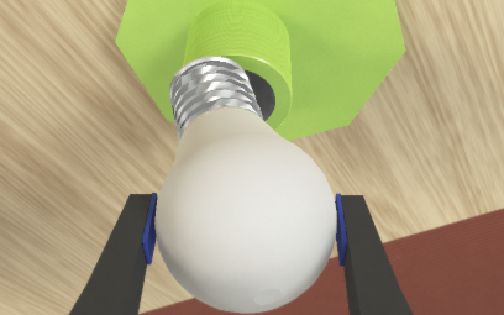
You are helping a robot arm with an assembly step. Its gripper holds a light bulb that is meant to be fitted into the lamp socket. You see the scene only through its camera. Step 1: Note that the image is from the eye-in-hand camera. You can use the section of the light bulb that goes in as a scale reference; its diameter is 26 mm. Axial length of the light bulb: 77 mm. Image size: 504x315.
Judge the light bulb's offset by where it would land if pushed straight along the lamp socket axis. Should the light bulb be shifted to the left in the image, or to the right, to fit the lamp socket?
It should be shifted to the right.
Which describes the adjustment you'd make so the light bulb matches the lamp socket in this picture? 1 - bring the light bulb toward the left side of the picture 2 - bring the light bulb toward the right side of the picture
2
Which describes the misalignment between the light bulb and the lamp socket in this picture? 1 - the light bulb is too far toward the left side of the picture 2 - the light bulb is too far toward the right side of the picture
1
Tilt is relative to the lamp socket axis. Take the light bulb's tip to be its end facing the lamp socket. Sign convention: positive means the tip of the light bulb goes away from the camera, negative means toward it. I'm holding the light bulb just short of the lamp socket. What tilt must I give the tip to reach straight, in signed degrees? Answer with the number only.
-2
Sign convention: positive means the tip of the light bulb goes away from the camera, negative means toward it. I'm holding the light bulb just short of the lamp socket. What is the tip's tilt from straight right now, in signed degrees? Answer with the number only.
2
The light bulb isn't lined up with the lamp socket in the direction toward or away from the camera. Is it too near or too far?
Too near
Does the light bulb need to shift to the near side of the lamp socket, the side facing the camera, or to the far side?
far
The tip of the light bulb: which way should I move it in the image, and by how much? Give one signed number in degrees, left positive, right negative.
-14°
